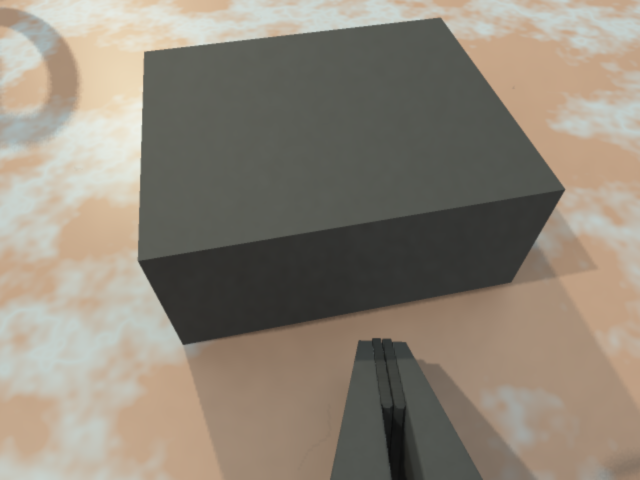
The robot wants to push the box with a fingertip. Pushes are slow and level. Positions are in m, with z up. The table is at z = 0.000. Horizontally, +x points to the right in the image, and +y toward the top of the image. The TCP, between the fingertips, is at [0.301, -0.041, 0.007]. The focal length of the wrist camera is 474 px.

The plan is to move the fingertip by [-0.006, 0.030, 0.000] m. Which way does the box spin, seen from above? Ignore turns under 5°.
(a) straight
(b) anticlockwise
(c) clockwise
a
